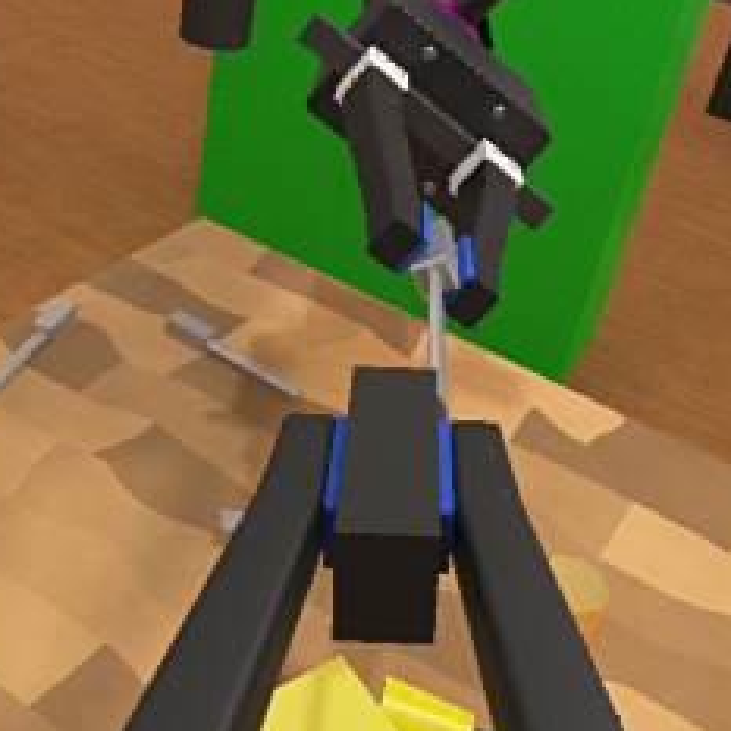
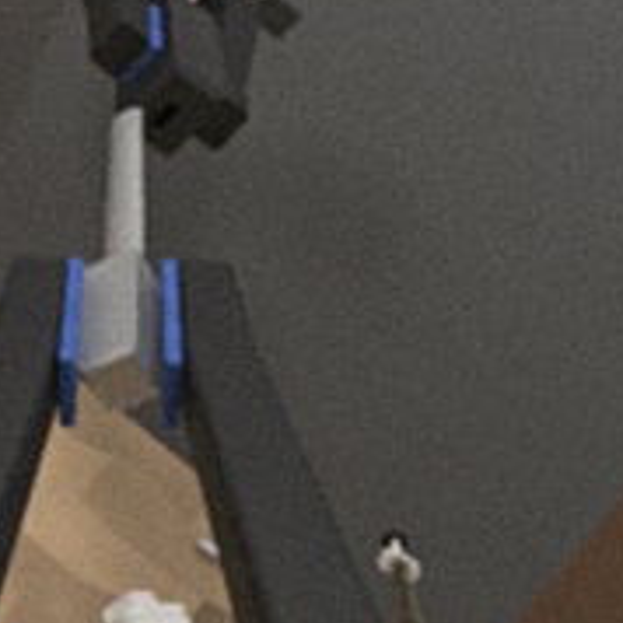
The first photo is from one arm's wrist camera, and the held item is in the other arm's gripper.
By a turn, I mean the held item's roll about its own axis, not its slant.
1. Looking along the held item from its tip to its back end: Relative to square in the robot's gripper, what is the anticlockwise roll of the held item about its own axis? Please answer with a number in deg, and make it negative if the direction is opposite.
-29

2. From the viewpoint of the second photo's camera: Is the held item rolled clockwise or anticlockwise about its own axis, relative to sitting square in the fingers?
Anticlockwise

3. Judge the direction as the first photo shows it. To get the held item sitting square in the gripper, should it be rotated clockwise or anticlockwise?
Anticlockwise
